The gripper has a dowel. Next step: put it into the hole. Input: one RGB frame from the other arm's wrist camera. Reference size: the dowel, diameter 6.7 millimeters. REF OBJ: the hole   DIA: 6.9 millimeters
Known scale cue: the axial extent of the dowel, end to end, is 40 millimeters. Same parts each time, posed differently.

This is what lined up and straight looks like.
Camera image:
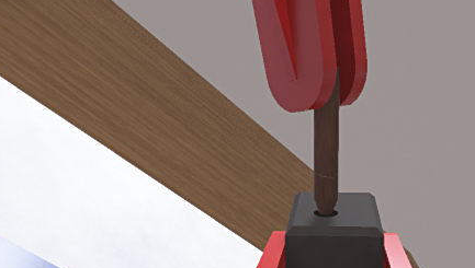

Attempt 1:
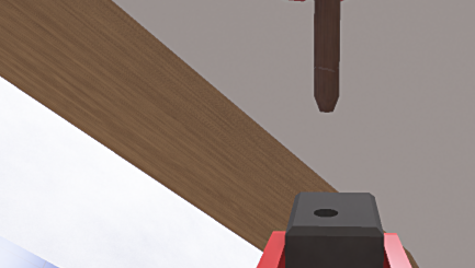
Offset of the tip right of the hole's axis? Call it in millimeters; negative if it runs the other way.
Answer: 0.0
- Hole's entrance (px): (325,212)
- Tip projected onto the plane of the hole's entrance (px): (325,212)
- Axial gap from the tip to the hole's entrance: 28.3 mm

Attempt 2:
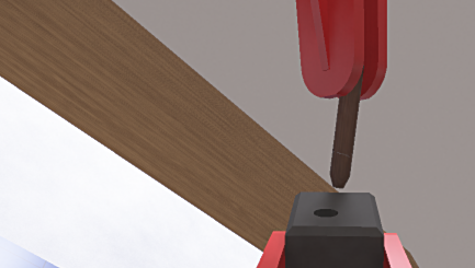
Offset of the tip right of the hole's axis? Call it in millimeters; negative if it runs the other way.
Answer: 3.6
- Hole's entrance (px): (325,212)
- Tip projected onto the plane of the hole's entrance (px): (338,188)
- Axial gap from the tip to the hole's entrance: 0.4 mm

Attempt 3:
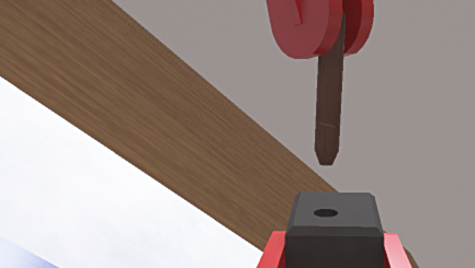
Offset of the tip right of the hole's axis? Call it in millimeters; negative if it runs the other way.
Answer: -0.1
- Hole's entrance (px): (325,212)
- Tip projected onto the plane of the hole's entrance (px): (325,212)
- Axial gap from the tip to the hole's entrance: 13.9 mm

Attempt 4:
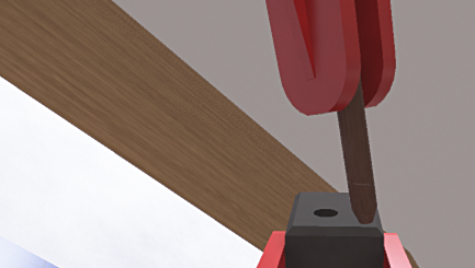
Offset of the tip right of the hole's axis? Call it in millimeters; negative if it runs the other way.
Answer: 10.7
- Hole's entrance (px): (325,212)
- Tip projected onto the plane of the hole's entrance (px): (366,228)
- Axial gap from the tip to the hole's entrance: 2.0 mm

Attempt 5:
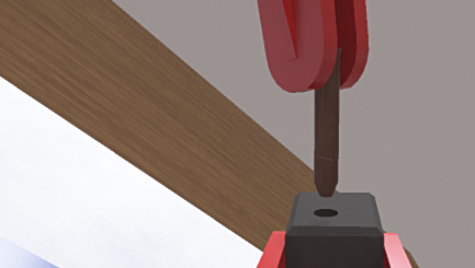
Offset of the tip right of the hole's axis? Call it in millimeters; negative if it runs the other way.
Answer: 0.0
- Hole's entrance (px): (325,212)
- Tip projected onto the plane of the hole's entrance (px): (325,212)
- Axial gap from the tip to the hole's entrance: 5.1 mm

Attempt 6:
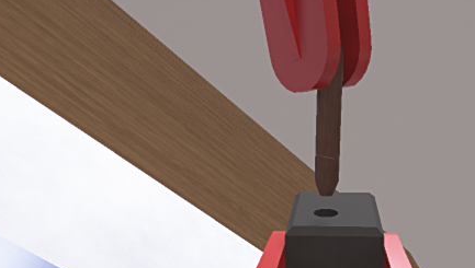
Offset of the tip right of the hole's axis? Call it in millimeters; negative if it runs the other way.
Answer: 0.1
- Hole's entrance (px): (325,212)
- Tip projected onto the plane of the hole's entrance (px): (326,213)
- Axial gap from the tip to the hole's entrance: 5.3 mm

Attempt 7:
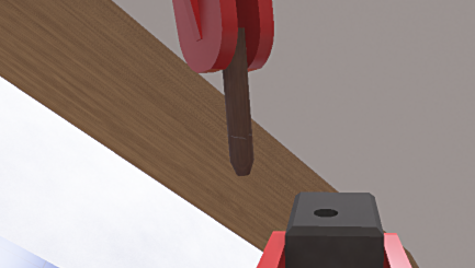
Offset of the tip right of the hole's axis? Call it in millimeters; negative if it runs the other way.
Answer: -22.7
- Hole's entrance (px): (325,212)
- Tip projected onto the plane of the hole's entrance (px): (244,207)
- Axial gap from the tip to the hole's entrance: 9.8 mm
